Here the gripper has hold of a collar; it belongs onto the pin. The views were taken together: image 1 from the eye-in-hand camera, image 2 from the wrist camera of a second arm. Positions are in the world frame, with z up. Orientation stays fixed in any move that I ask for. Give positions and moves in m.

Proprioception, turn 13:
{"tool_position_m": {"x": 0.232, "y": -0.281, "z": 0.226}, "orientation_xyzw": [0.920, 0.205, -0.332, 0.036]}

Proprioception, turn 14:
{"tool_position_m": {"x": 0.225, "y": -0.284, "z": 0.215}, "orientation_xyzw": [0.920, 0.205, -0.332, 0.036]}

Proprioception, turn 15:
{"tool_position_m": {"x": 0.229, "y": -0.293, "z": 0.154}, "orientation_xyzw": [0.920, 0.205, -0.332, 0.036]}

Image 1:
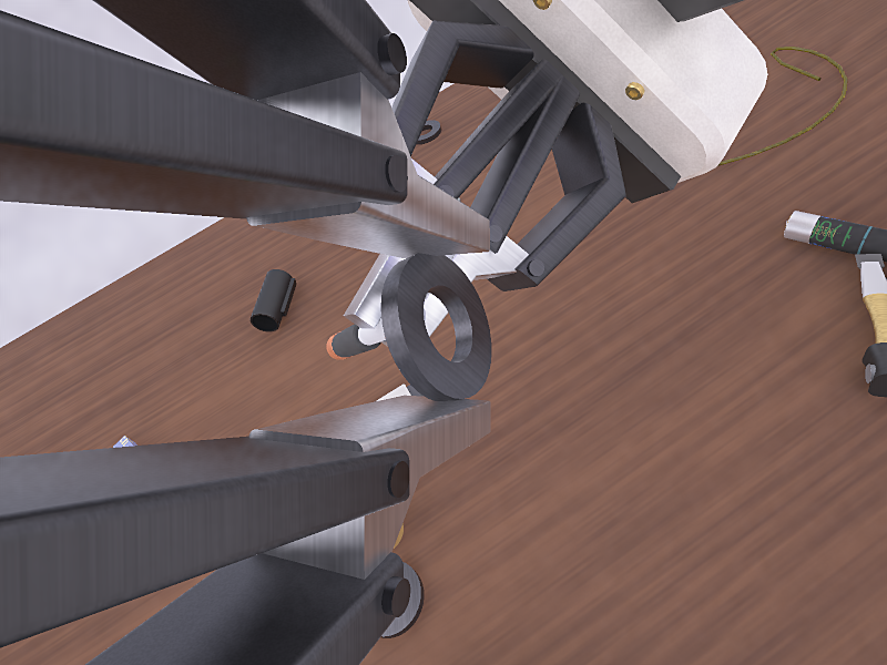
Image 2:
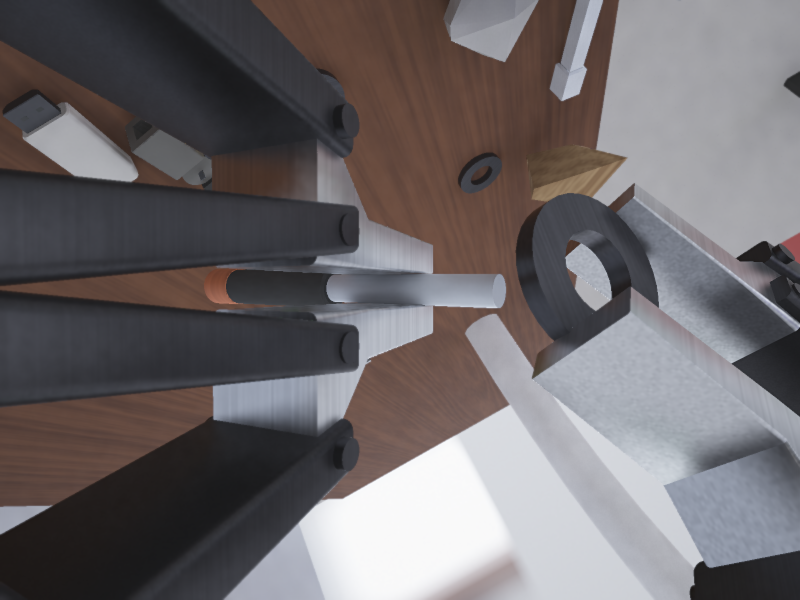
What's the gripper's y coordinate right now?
-0.293
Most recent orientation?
[0.920, 0.205, -0.332, 0.036]
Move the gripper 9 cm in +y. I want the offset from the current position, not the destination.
{"x": 0.000, "y": 0.090, "z": 0.000}
